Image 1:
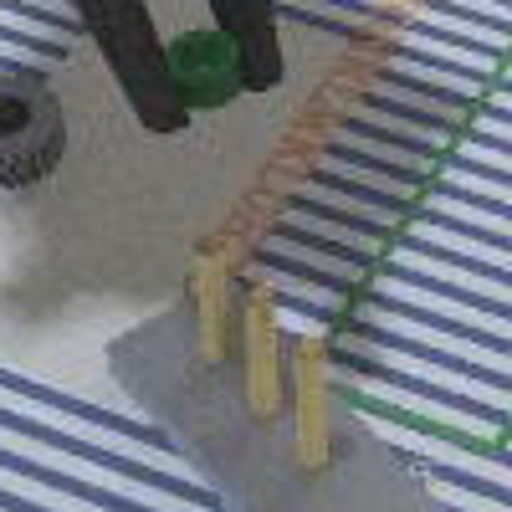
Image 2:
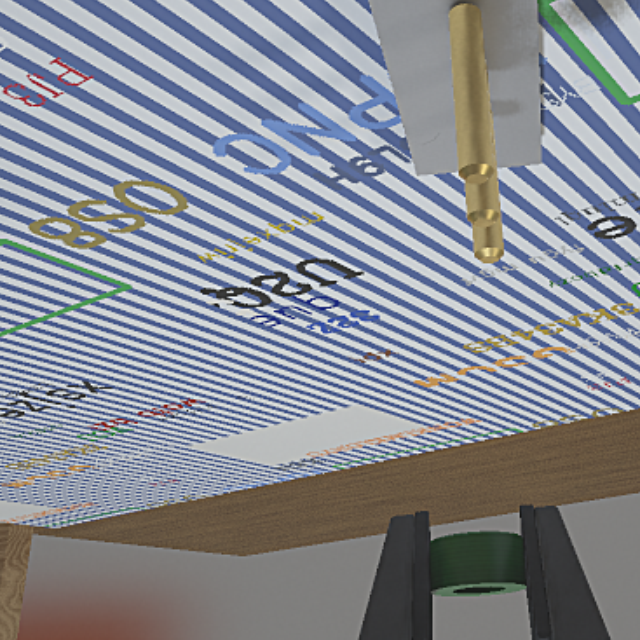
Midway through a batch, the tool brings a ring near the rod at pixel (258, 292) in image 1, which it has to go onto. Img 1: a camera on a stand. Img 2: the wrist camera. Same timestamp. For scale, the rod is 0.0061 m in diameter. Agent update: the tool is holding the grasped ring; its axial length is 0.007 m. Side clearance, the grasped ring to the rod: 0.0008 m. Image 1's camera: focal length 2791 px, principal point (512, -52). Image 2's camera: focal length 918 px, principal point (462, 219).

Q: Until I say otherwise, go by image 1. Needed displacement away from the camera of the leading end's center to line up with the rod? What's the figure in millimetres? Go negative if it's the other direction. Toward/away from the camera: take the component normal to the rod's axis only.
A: -3.2
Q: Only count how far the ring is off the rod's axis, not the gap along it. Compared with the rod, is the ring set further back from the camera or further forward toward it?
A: Further back
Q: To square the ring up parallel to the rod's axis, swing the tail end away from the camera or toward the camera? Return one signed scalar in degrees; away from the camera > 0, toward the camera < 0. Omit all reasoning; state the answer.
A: -2
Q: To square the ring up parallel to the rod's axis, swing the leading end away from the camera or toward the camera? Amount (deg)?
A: 2 deg away
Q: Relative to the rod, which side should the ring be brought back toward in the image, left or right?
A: Right
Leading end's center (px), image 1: (204, 84)
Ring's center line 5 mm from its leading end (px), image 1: (202, 64)
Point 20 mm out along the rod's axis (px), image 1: (253, 224)
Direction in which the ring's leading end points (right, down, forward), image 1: [0.00, 0.74, 0.67]
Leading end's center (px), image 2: (476, 539)
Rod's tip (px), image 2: (483, 223)
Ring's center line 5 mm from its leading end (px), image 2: (478, 575)
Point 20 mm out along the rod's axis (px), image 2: (491, 325)
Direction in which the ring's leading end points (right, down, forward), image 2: [-0.05, -0.88, 0.48]
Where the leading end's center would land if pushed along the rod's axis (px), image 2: (456, 209)
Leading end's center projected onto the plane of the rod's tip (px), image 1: (220, 282)
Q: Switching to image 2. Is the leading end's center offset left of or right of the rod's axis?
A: Left
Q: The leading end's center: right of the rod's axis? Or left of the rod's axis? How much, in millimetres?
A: 4.8 mm left
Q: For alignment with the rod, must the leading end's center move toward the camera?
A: No
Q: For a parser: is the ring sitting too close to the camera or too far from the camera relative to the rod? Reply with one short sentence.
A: It is too close to the camera.
